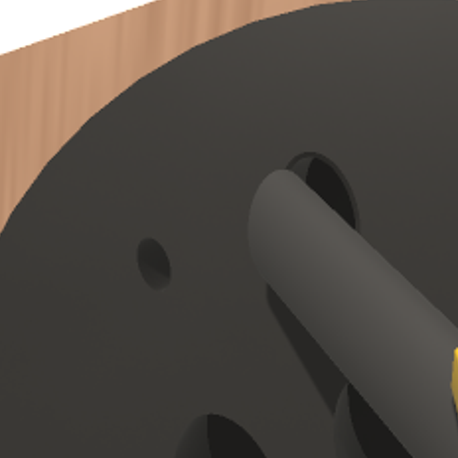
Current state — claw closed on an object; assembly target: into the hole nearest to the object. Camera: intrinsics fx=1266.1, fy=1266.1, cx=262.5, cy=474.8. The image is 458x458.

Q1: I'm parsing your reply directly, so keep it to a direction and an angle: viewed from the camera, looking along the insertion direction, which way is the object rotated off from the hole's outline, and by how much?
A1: clockwise 15°
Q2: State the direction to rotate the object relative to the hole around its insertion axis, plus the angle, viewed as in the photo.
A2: counterclockwise, 15°
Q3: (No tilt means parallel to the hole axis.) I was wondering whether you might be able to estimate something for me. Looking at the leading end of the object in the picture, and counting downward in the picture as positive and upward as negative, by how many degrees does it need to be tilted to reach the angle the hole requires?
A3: +16°
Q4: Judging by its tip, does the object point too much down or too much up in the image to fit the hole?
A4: up
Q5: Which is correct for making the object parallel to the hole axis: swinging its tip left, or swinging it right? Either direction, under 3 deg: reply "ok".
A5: right
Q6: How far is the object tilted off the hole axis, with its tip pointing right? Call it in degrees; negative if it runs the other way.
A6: -27
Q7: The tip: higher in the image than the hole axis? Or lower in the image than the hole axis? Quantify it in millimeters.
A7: lower, 1.0 mm
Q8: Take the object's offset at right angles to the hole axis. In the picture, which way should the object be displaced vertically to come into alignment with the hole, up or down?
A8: Up
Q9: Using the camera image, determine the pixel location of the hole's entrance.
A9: [320, 214]
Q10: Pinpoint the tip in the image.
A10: [280, 227]
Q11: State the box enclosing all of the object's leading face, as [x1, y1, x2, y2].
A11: [248, 169, 311, 282]
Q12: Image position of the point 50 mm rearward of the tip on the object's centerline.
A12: [405, 362]
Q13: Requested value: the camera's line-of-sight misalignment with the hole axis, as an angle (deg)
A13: 7 deg
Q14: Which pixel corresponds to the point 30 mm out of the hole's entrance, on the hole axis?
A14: [301, 229]
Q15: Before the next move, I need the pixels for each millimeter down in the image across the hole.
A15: 5.7
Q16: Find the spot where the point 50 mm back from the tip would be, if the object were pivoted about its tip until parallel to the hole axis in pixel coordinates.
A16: [231, 262]
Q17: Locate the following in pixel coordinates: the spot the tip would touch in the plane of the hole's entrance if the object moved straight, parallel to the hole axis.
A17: [291, 219]
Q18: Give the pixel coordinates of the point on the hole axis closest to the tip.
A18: [311, 221]
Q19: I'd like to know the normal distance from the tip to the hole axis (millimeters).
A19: 5.3 mm
